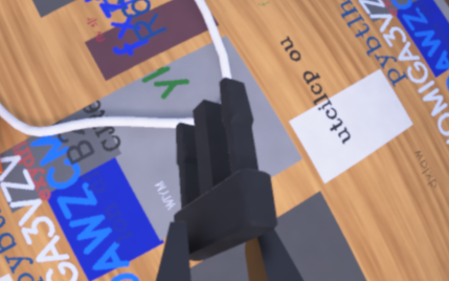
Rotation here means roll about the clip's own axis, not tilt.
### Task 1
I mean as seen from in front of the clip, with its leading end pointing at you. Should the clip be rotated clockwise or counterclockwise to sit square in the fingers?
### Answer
clockwise
